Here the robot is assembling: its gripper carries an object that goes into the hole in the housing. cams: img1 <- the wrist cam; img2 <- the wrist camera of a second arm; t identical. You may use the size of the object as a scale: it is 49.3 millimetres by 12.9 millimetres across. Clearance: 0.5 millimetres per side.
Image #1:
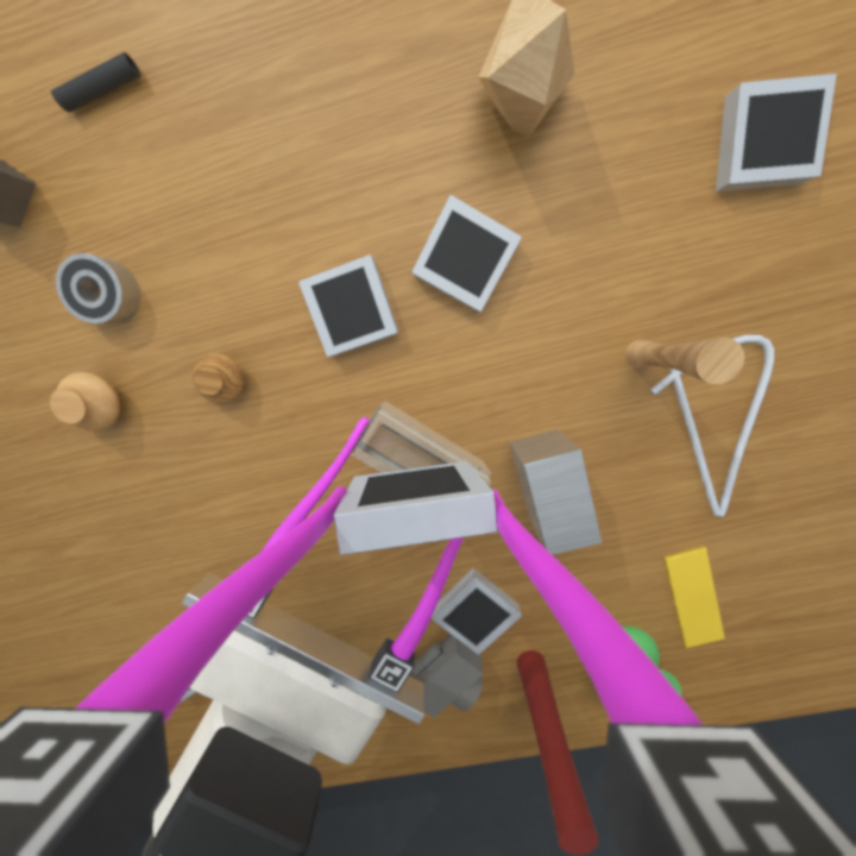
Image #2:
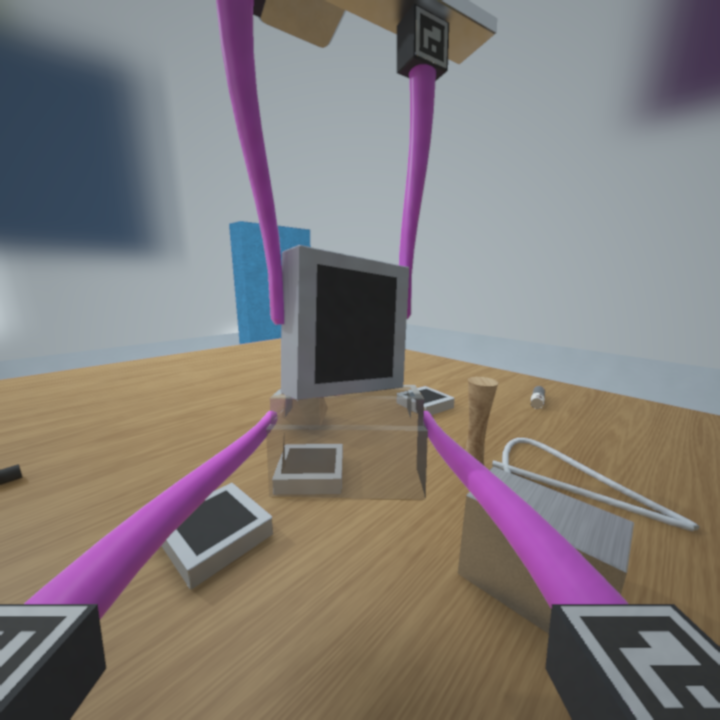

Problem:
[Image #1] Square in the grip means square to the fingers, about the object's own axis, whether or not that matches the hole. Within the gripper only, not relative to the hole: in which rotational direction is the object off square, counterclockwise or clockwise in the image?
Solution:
Counterclockwise
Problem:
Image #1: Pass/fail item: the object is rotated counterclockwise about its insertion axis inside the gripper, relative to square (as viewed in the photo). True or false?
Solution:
True
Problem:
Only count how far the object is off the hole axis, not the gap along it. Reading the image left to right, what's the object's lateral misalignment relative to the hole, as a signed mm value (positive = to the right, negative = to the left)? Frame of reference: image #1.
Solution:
-3 mm
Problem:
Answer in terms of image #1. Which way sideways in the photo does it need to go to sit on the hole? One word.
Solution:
right
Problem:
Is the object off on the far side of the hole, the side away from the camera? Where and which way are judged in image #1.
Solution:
Yes
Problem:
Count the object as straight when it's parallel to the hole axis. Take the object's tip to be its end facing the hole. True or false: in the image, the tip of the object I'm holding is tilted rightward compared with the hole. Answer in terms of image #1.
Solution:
False
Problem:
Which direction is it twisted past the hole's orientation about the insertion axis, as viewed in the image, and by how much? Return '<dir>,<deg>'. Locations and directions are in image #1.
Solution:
counterclockwise,39
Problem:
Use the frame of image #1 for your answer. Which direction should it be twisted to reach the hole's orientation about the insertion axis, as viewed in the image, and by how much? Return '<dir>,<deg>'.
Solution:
clockwise,39
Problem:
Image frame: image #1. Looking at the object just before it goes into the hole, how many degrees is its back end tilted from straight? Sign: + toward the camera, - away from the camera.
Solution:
+2°
